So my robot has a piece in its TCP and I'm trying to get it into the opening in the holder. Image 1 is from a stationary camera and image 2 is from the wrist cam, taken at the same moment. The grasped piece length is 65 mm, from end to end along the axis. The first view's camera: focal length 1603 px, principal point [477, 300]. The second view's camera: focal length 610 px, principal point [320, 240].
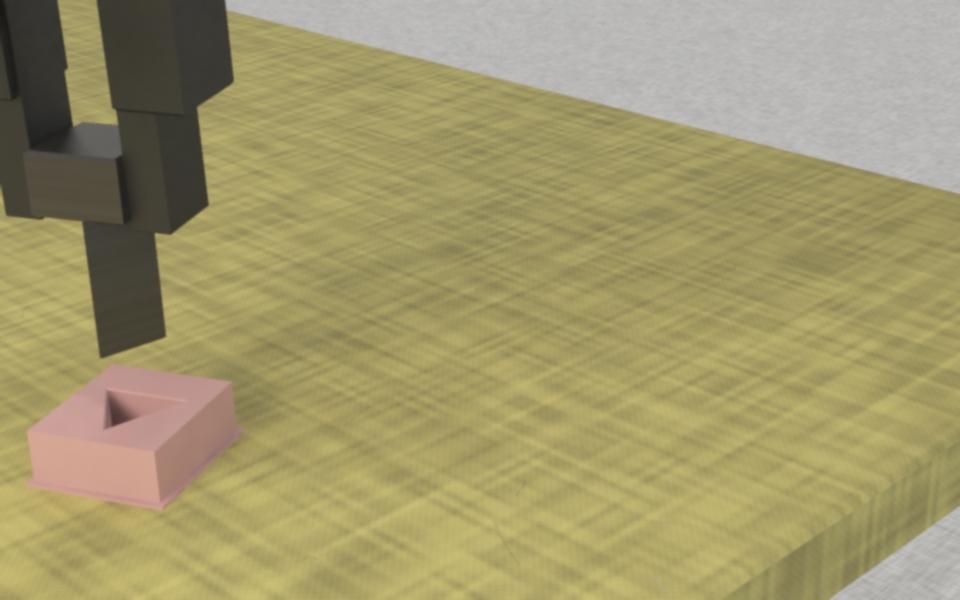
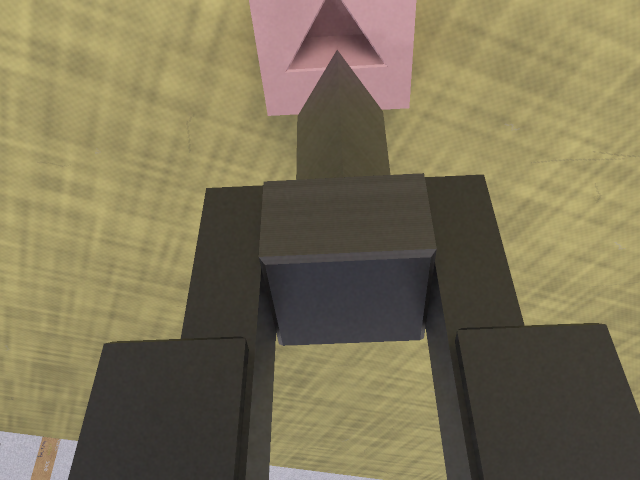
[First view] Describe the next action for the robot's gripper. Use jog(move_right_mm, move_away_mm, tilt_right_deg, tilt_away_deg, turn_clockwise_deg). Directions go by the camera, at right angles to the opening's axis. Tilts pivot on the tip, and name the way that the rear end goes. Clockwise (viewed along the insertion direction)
jog(0.4, -0.4, 0, 0, 0)
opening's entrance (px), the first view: [132, 405]
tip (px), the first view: [123, 342]
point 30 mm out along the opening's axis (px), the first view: [121, 317]
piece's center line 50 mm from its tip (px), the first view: [103, 187]
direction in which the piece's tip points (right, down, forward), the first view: [0.03, 0.92, 0.40]
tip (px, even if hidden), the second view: [339, 92]
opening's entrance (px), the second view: [334, 43]
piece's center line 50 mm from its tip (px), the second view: [346, 245]
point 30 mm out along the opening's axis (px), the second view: [337, 113]
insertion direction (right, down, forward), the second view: [-0.01, -0.78, 0.63]
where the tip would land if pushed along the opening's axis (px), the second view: [336, 43]
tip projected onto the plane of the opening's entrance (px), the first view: [130, 405]
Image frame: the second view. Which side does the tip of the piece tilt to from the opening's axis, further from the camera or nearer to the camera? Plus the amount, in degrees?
0 degrees
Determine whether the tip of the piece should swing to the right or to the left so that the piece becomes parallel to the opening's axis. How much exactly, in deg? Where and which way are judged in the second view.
0 degrees
